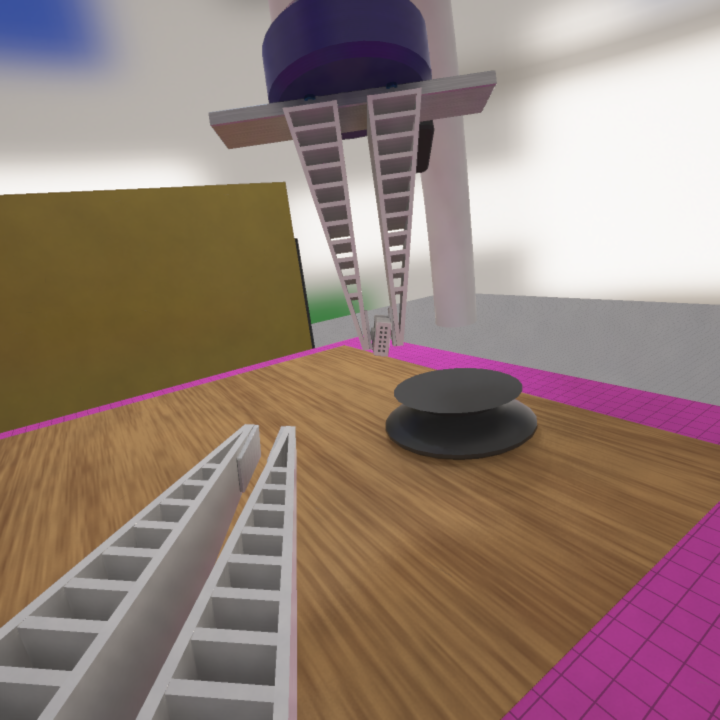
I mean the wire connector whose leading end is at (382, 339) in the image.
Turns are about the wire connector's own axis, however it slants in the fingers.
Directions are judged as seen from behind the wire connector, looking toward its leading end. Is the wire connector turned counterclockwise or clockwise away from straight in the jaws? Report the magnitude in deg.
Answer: counterclockwise, 13°
